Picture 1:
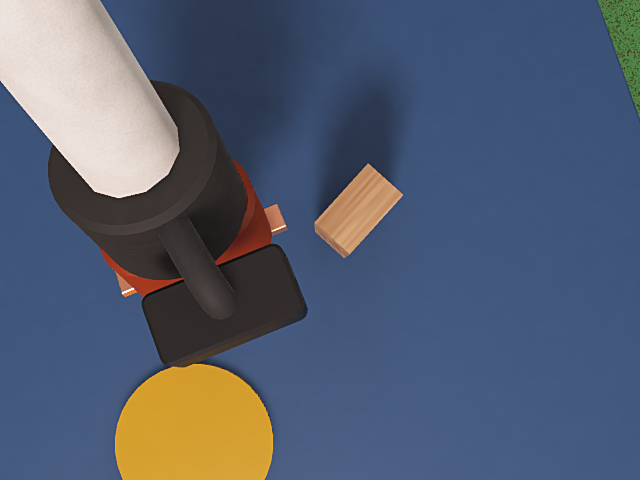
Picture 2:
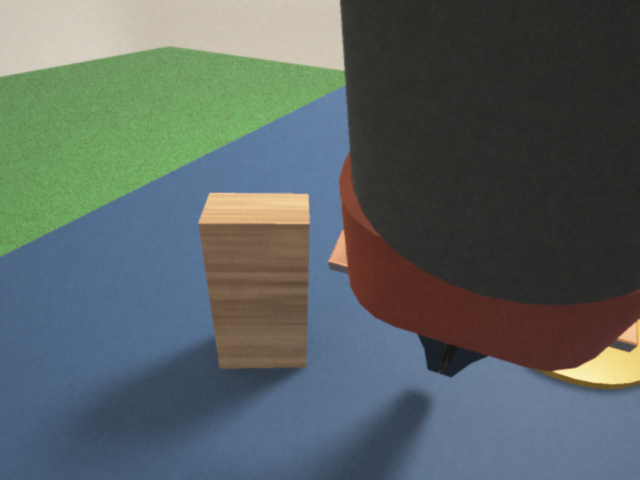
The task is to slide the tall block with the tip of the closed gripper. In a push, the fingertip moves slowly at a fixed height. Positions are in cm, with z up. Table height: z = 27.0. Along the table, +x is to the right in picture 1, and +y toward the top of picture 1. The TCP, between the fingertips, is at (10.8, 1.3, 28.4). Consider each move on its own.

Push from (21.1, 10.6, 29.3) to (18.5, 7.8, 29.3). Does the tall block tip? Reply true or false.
false

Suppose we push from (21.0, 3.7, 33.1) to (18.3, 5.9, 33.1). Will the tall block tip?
Yes.

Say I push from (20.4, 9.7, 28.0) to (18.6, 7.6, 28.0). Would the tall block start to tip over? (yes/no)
no

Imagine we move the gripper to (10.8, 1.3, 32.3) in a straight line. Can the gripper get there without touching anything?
Yes.
